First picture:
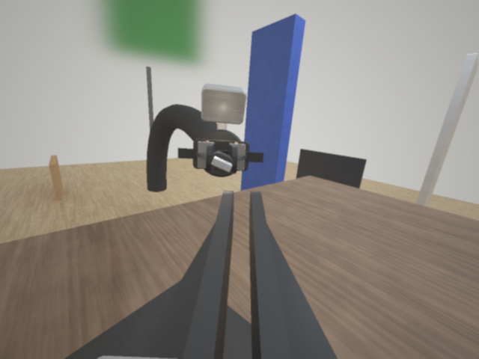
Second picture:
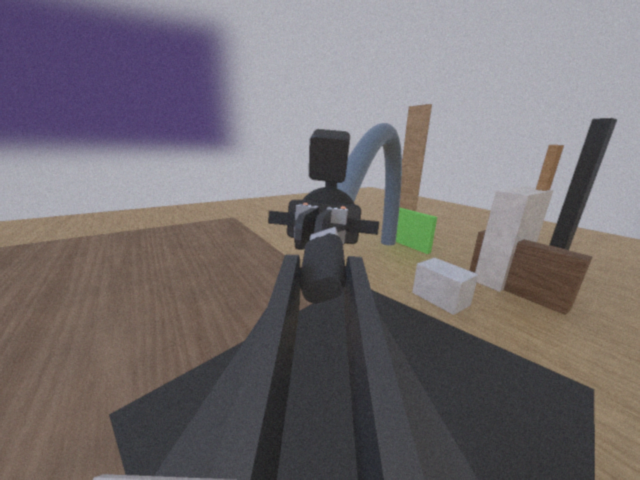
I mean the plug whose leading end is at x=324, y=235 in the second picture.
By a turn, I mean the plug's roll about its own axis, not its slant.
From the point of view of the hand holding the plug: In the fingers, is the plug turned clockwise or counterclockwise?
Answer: Counterclockwise
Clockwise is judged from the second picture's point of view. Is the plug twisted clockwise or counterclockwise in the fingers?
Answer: Counterclockwise
